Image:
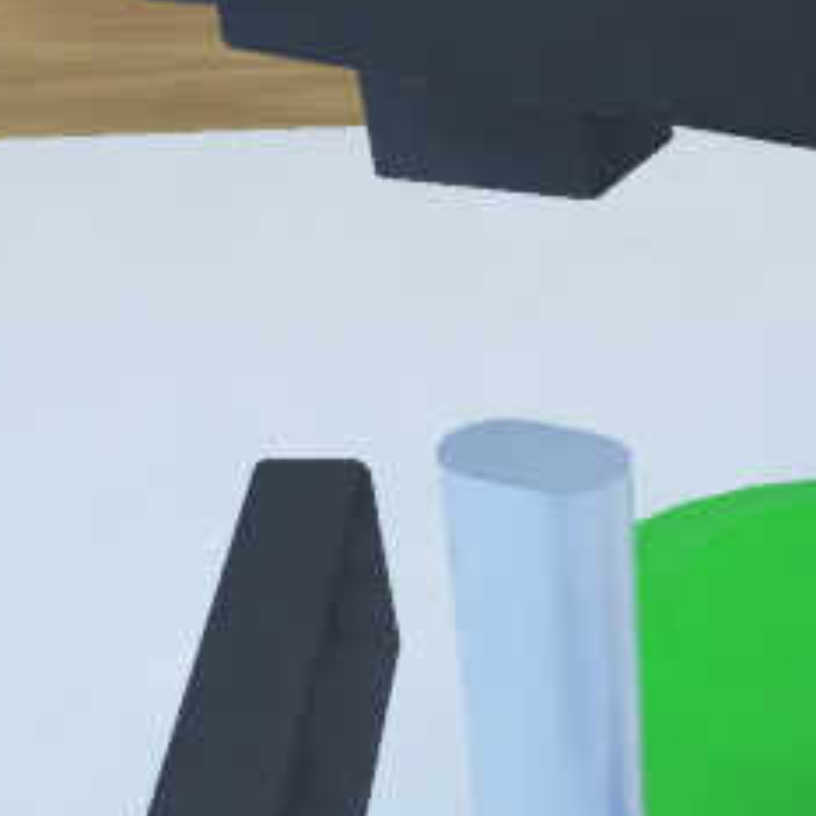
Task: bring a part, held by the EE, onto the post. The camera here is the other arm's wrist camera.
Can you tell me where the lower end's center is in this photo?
(526, 157)
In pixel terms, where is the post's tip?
(533, 455)
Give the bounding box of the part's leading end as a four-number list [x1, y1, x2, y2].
[369, 117, 678, 202]
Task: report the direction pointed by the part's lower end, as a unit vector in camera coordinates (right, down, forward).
[0.06, 0.83, 0.56]
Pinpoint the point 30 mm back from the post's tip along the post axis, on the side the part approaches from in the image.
(511, 162)
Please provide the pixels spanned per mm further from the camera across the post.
4.7
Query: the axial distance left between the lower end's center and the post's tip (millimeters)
25 mm
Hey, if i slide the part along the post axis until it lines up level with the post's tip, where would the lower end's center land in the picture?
(542, 390)
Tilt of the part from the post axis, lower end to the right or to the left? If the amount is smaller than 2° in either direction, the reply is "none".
Right
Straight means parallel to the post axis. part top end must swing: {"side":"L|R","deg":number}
{"side":"R","deg":3}
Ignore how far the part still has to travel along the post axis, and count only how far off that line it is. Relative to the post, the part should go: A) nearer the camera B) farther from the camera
A
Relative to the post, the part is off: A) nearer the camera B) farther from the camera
B
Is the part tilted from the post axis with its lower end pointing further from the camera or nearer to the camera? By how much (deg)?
0°
